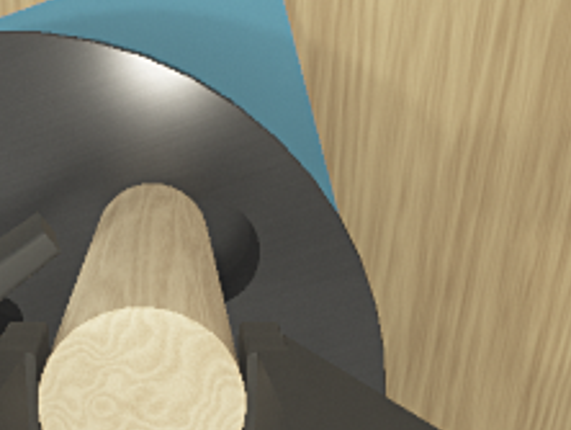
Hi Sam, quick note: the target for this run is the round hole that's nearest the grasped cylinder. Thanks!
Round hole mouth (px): (205, 254)
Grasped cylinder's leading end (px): (152, 239)
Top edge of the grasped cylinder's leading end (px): (152, 183)
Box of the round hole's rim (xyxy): [151, 199, 259, 305]
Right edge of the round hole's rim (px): (259, 254)
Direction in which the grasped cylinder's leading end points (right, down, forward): [0.00, -0.34, 0.94]
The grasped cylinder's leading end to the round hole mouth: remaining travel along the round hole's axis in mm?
Hard to tell from nearly end-on: probably 0 to 19 mm. A look from the side would help.
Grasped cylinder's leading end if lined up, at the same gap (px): (206, 259)
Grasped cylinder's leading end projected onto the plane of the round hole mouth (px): (152, 235)
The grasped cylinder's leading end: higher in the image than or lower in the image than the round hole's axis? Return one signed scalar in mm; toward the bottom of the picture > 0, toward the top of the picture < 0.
-6
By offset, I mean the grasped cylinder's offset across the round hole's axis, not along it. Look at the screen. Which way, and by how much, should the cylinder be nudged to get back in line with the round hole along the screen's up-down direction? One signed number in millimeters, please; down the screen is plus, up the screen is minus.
+6 mm
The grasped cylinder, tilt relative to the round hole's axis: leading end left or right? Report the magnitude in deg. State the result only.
0 degrees
